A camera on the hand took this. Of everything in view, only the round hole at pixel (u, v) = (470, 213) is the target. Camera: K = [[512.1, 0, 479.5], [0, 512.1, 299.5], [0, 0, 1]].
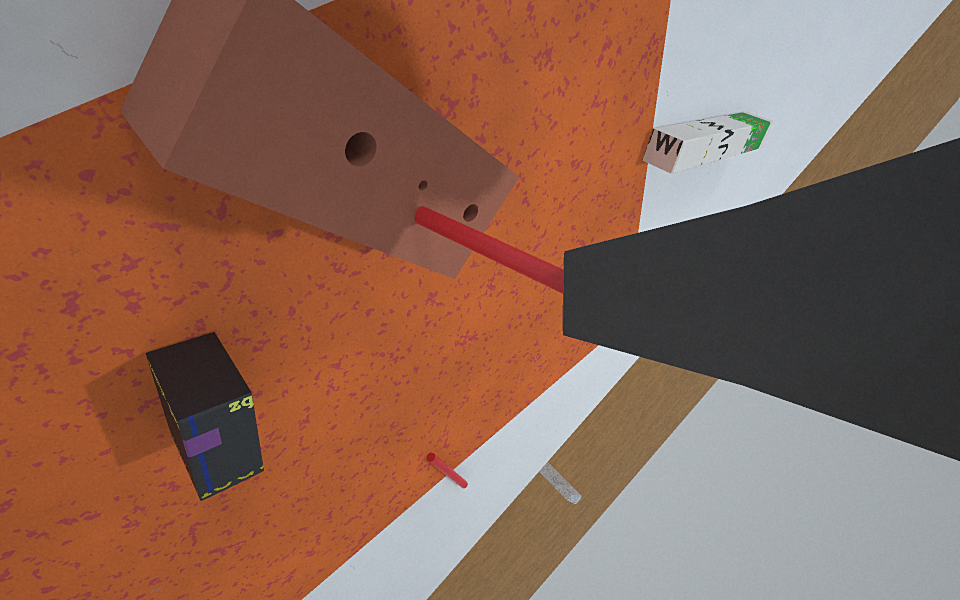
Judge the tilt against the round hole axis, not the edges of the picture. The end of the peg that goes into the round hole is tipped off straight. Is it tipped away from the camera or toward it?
toward

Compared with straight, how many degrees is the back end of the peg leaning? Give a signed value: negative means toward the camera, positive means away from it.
+4.4°

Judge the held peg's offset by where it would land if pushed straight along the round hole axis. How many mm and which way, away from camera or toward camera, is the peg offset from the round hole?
15.6 mm toward the camera.

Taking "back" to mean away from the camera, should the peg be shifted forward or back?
back

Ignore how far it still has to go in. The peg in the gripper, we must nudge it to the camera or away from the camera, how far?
Away from the camera, 15.6 mm.

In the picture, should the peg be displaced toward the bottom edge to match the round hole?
No

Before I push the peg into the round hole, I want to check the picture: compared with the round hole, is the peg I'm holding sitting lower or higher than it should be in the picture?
lower

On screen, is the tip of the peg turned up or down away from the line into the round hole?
down

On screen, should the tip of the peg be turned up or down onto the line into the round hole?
up

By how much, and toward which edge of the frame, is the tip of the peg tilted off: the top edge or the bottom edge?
9.2° toward the bottom edge
